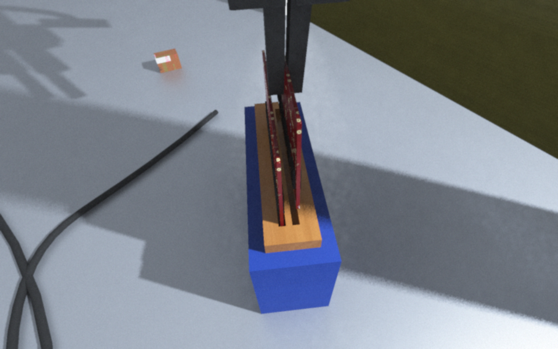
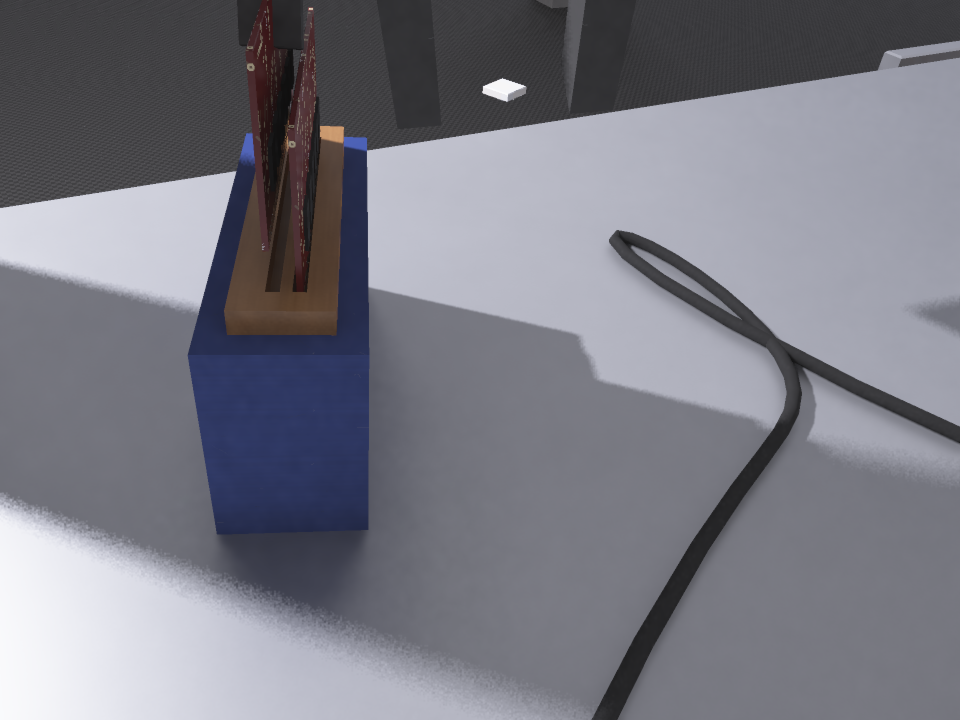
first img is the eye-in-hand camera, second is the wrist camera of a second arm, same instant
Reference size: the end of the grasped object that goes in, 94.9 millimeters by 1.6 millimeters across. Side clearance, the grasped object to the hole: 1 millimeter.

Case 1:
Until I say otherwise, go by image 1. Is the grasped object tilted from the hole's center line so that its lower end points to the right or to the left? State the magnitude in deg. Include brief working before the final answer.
Lower end at [286, 140]
30 mm back along its center line: [284, 95]
If it were straight, that would be at [284, 95]
The difference has a component of 0.0 px to the left
At about 2.02 px/mm, that's 0.0 / 2.02 = 0.0 mm
Its tail end leans asin(0.0 / 30) = 0° that way
Answer: 0°
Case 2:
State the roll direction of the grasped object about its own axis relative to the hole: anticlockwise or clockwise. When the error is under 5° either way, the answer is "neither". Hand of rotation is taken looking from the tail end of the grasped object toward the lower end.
neither
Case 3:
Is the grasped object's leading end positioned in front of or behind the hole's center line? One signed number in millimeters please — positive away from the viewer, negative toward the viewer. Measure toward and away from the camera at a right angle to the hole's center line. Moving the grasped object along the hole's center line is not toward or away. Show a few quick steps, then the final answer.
Image 1: lower end at [286, 140], hole at [285, 155]
Image 2: lower end at [280, 167], hole at [285, 202]
Let g be the gap along the axis, d the offset away from image 1's camera, and s the offset to the right in image 1
s ≈ 0.9 mm
In image 1 it looks 8.5 mm out along the axis: 0.71 g + 0.7 d = 8.5
In image 2 it looks 10.0 mm out along the axis: 0.89 g - 0.46 d + 0.09 s = 10.0
Solving: g = 11.4 mm, d = 0.6 mm
Answer: 0.6
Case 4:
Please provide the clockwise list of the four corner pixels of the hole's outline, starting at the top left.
[274, 109], [280, 108], [299, 223], [292, 224]
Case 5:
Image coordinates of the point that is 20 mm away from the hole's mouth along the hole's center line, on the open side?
[284, 129]
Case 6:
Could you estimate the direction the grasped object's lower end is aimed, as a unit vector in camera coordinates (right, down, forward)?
[0.04, 0.66, 0.75]
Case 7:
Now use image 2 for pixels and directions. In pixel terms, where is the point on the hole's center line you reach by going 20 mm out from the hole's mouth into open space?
[281, 139]
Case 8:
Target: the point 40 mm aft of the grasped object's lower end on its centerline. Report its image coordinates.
[271, 26]
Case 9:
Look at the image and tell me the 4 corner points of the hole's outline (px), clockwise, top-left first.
[290, 136], [301, 136], [279, 290], [265, 290]
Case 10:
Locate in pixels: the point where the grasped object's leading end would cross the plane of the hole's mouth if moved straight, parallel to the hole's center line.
[282, 202]
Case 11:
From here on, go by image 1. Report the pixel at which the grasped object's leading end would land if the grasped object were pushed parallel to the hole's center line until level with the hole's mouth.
[286, 155]
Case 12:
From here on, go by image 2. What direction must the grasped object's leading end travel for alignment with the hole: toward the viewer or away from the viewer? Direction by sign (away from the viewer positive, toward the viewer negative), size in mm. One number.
0.3
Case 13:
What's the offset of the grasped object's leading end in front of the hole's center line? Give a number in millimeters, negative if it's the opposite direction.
0.3
